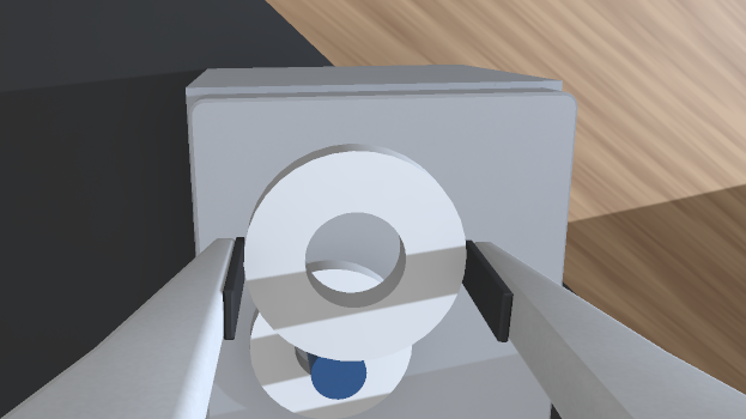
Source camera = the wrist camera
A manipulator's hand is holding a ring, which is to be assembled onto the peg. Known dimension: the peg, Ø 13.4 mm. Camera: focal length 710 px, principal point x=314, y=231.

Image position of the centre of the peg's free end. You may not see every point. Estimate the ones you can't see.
x=338, y=374

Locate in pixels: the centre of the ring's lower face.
x=352, y=248

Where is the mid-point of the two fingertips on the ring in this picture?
x=353, y=258

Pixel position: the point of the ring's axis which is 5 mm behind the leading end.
x=354, y=256

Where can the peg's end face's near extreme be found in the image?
x=330, y=350

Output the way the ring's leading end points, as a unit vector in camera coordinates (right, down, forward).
[-0.03, -0.30, 0.95]

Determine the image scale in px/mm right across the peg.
4.2

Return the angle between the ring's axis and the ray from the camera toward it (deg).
19

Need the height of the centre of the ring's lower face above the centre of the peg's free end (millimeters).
17.6

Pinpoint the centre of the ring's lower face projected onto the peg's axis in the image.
x=348, y=412

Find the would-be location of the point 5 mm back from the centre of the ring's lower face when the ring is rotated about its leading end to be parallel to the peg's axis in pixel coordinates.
x=355, y=255

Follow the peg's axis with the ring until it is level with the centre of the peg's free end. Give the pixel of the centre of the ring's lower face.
x=341, y=224

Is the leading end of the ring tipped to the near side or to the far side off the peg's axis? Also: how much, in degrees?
1 degree to the near side

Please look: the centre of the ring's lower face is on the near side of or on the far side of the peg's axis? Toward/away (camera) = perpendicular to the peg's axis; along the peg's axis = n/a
near side

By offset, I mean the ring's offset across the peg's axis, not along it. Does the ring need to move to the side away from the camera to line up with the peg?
Yes

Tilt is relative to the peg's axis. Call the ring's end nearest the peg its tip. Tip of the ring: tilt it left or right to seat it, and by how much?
Left by 3°
